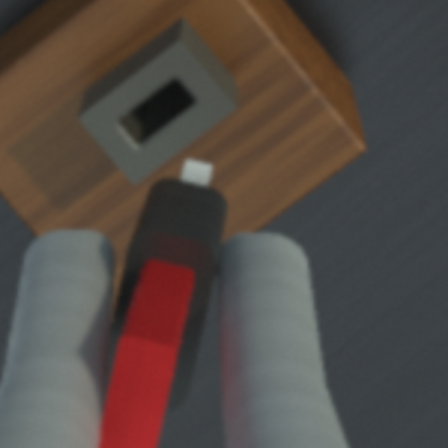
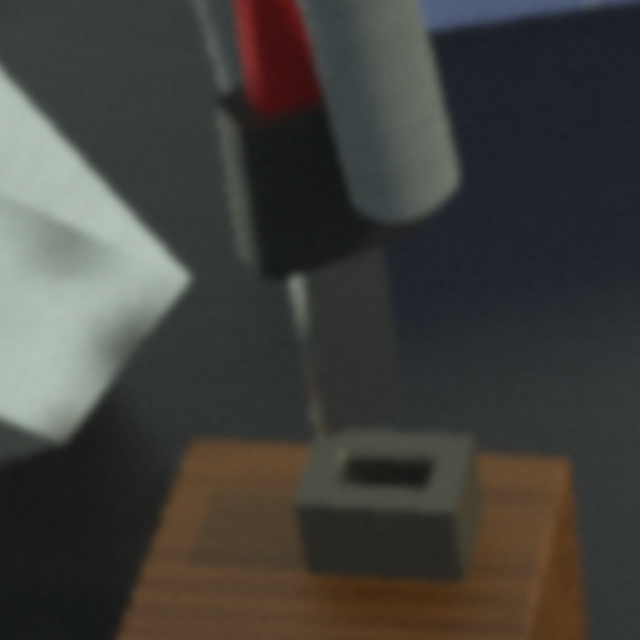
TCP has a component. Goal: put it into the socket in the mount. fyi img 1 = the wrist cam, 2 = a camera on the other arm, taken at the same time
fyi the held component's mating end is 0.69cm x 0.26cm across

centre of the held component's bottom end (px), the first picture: [192, 194]
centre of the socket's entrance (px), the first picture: [156, 113]
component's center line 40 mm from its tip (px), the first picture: [142, 378]
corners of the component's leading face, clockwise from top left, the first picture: [186, 157], [212, 164], [197, 231], [171, 225]
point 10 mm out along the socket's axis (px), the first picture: [151, 148]
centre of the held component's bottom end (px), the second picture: [357, 416]
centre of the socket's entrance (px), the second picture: [384, 469]
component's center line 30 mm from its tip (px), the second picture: [313, 87]
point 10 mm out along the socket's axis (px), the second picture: [369, 380]
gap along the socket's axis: 1.1 cm
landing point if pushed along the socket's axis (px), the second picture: [375, 517]
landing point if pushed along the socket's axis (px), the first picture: [194, 152]

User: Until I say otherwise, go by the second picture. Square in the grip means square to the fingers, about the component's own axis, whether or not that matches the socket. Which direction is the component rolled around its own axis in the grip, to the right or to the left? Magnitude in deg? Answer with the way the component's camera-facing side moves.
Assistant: left, 11.1 degrees

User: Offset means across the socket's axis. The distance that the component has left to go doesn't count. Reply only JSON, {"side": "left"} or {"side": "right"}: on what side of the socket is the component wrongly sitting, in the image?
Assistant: {"side": "left"}

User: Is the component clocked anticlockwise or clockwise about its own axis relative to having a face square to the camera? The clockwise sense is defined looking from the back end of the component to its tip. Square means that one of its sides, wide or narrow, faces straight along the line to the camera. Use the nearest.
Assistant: anticlockwise

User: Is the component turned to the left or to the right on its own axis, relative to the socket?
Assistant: right

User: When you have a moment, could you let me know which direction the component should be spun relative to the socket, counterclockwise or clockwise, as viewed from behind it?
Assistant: Clockwise

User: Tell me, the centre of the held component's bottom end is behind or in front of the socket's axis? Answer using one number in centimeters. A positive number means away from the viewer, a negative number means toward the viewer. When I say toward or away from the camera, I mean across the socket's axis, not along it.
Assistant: -0.6

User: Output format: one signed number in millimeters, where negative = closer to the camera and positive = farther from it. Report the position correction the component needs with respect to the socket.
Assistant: 6

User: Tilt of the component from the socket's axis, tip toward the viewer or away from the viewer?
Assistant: toward

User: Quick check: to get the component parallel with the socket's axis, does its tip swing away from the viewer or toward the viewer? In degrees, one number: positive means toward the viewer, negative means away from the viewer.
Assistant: -5.3

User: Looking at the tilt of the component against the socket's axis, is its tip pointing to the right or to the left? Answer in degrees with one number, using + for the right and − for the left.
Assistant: -1.5

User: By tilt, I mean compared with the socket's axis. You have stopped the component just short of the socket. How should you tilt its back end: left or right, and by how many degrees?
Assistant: Left, 1.5°

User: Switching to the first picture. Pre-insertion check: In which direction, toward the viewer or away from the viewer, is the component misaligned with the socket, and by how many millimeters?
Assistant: Away from the viewer, 4 mm

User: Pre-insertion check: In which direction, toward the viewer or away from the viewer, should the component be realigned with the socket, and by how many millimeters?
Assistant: Toward the viewer, 4 mm
